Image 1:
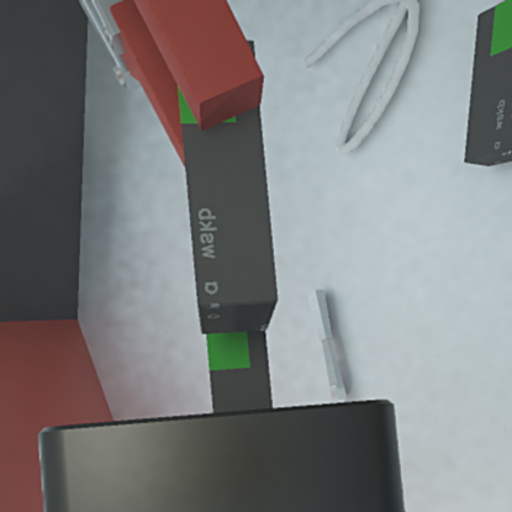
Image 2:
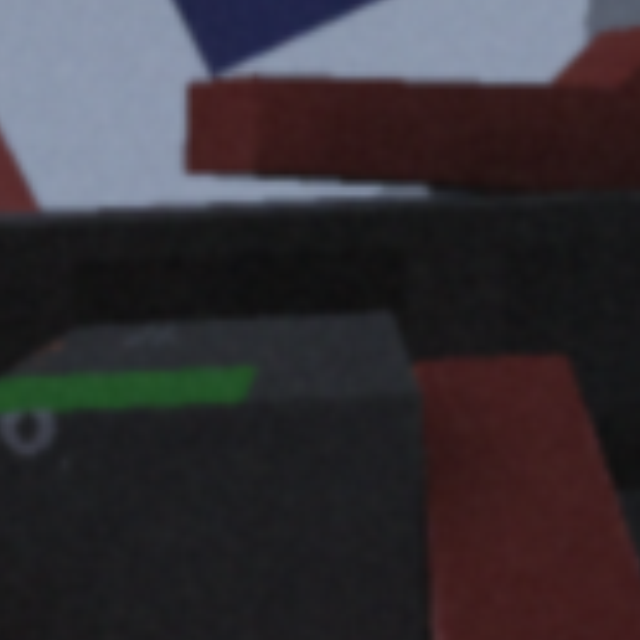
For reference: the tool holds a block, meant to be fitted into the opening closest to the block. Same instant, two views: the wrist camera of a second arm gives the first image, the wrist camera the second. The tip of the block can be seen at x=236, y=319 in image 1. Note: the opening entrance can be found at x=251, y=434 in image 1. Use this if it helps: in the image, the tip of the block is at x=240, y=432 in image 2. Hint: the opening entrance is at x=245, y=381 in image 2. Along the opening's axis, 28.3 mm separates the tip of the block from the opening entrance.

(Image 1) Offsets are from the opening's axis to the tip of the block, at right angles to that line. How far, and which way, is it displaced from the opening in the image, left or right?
1.1 mm left
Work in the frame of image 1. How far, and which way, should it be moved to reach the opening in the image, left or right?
1.1 mm right
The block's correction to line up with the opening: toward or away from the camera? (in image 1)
Away
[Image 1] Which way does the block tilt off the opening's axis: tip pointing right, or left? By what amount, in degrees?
0.0°
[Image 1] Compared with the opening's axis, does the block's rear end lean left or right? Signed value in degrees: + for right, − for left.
0.0
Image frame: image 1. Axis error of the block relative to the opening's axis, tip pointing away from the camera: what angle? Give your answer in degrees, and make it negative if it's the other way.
0.0
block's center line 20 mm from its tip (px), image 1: x=229, y=239
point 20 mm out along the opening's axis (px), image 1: x=244, y=353
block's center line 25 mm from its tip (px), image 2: x=224, y=477
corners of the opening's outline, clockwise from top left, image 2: x=72, y=261, x=404, y=246, x=415, y=499, x=87, y=515
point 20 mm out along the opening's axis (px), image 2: x=235, y=405
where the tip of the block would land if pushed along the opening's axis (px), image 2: x=253, y=394
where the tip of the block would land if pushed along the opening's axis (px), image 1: x=246, y=434
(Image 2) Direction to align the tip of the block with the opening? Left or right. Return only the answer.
left
